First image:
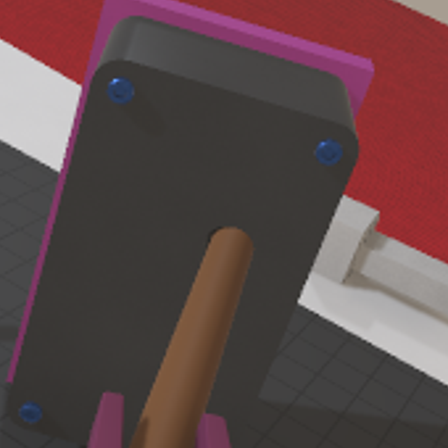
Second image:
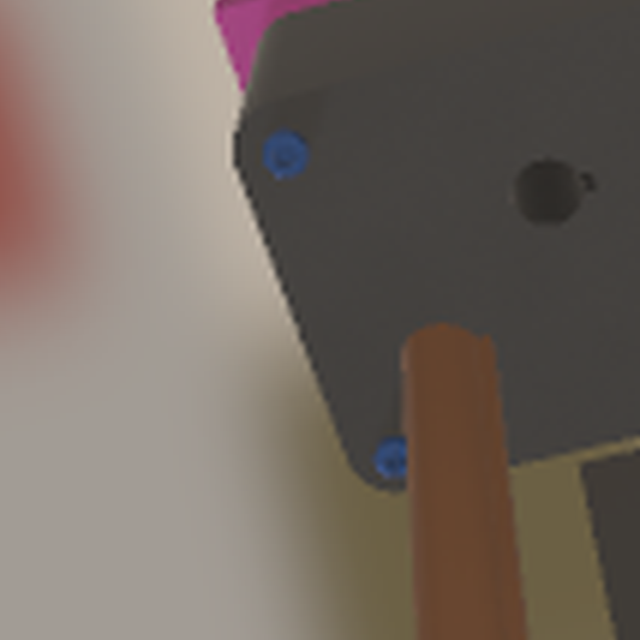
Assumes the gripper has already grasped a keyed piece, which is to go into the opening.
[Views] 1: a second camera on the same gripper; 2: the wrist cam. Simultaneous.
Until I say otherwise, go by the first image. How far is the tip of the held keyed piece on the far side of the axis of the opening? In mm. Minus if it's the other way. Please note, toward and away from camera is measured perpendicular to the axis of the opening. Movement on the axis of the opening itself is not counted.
-12

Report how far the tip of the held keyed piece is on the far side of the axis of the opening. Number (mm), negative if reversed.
-12
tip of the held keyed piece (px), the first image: x=231, y=247
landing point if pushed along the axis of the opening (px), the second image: x=438, y=237

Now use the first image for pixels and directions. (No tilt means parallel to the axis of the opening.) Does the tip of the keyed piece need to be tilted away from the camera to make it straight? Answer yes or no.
no

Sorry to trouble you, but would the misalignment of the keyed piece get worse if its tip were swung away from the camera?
Yes
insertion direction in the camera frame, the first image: [0.09, -0.48, 0.87]
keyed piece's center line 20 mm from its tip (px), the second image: x=453, y=512
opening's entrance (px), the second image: x=548, y=192
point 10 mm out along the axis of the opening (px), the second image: x=555, y=238

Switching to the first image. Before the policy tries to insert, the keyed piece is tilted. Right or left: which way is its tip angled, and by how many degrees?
Right, 8 degrees

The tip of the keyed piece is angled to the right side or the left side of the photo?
It is angled to the right side.

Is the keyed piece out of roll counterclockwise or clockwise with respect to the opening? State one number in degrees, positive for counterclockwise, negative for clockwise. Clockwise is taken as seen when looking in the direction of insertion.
0
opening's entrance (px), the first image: x=224, y=244
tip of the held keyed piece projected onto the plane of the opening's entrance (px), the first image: x=234, y=186
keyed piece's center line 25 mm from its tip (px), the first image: x=204, y=325
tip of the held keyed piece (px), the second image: x=441, y=354

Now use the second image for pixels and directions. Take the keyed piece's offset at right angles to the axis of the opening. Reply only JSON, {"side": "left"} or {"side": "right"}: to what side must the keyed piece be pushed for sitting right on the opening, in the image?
{"side": "right"}
